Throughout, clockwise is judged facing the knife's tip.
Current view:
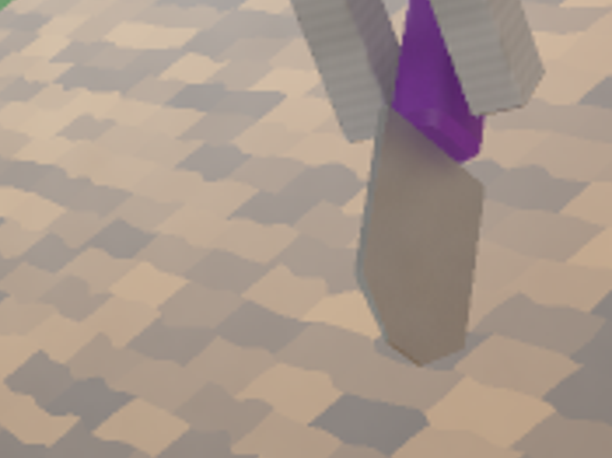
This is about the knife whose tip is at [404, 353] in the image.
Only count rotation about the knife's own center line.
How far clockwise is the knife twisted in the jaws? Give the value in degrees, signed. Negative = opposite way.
-13
